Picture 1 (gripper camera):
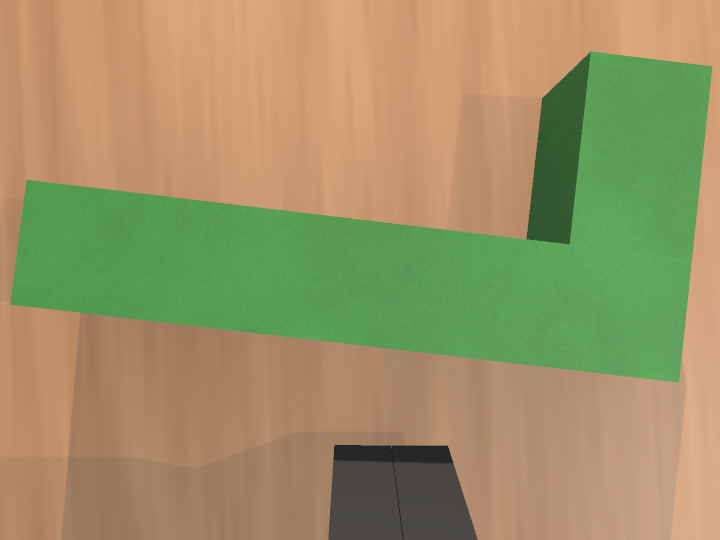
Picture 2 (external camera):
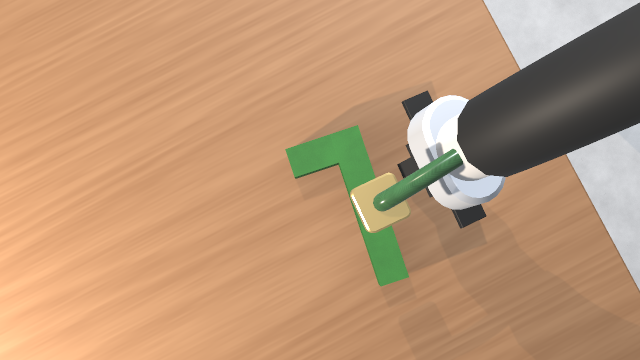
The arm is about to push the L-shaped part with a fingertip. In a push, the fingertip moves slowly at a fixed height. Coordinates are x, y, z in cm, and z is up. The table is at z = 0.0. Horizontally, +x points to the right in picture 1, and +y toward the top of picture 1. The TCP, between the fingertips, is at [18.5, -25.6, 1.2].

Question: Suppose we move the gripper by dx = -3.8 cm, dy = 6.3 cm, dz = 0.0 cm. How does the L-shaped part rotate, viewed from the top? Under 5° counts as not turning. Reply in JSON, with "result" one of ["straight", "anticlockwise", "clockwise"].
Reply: {"result": "clockwise"}

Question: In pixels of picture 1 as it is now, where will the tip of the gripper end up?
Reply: [237, 216]

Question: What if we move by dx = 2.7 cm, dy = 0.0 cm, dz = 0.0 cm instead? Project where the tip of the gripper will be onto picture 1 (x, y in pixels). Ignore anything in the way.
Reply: [497, 468]
